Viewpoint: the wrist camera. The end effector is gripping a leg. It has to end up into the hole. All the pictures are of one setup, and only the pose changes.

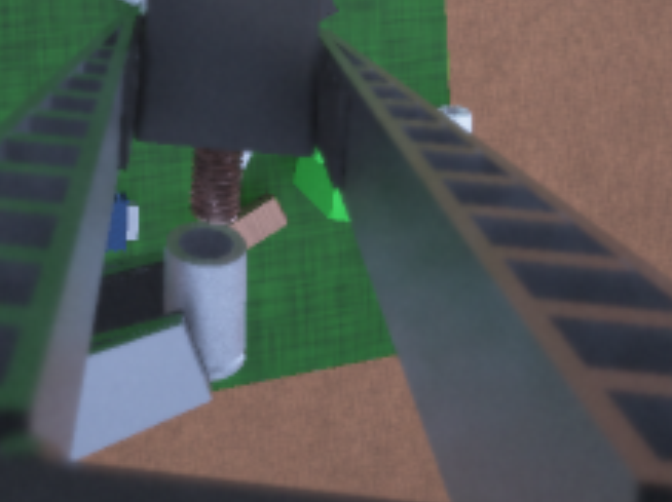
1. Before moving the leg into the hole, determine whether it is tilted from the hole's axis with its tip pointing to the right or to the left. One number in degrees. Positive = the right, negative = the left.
-3.1

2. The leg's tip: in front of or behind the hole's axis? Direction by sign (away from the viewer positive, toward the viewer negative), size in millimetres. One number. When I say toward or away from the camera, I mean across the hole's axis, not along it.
-0.1

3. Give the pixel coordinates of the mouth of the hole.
(206, 243)

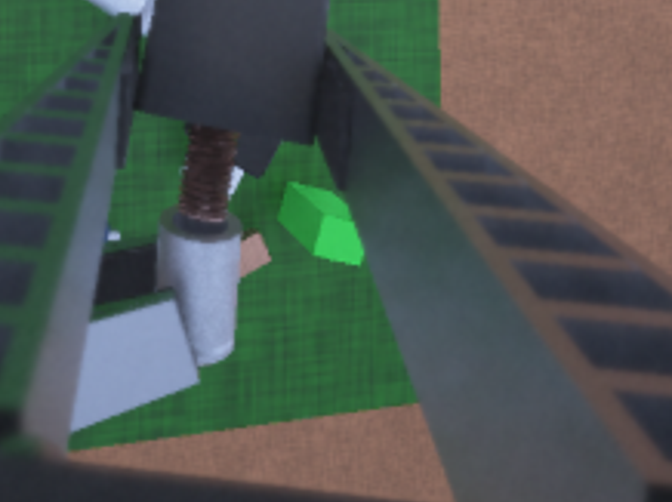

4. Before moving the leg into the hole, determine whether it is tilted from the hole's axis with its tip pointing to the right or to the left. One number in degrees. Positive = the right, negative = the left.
-5.8

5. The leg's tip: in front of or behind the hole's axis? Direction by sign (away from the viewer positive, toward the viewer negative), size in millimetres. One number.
-1.5

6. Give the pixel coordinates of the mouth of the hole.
(200, 221)

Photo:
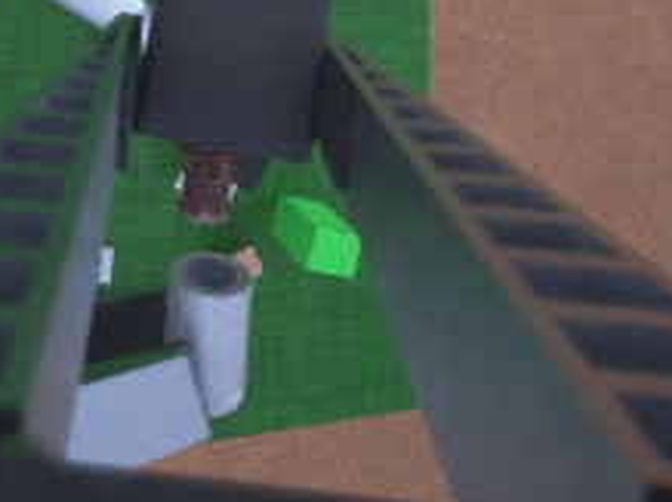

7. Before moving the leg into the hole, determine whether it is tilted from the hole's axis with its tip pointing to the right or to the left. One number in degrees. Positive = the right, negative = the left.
-5.3

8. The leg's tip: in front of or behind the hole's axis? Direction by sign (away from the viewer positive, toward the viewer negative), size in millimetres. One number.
3.0

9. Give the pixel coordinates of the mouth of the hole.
(210, 272)

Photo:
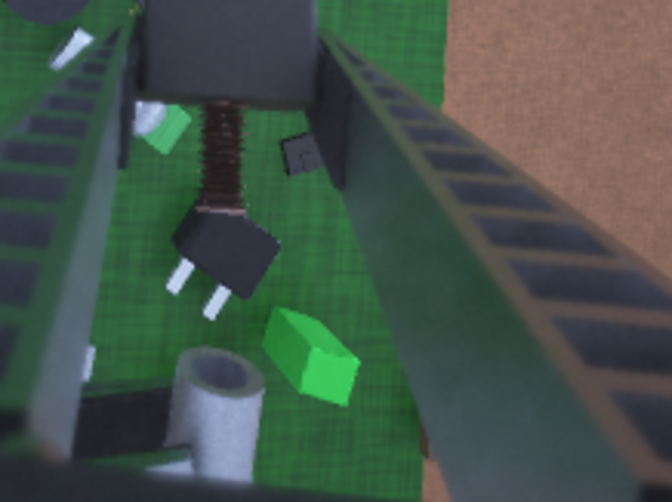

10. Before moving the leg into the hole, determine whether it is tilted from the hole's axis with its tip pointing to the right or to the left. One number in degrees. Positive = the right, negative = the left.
7.8

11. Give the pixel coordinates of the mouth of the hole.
(220, 371)

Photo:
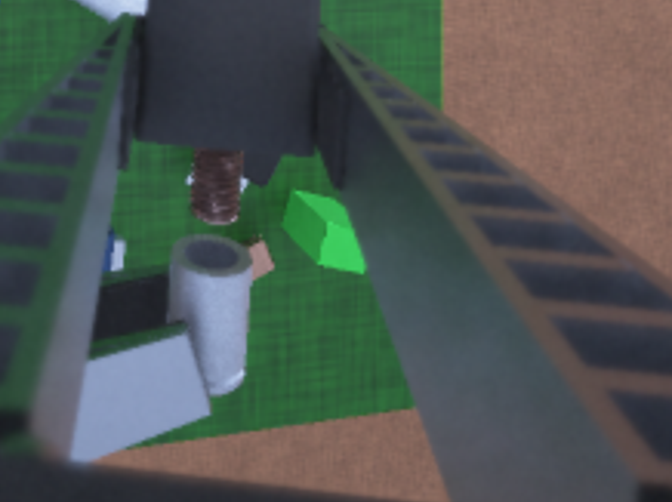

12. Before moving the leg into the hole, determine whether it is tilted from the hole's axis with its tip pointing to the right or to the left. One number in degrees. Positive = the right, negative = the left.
0.0

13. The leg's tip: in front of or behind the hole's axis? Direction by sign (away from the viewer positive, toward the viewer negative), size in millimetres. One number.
0.0

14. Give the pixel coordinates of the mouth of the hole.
(211, 254)

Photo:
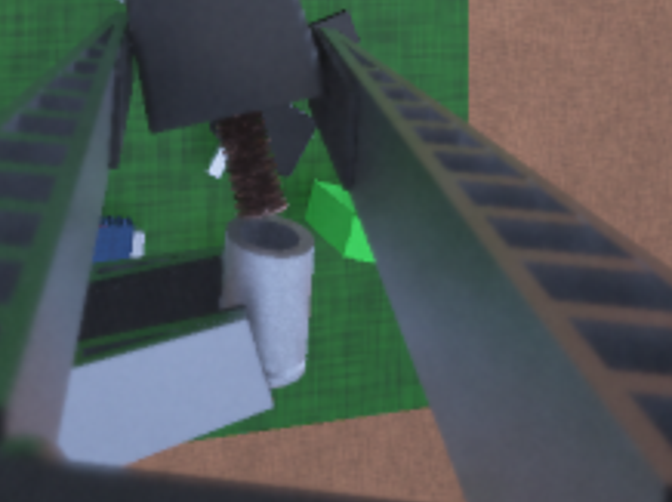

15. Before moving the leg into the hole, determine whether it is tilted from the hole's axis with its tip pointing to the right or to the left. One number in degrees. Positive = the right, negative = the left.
19.2

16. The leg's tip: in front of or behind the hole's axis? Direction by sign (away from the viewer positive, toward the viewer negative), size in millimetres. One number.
4.2

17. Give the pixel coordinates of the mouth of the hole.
(269, 234)
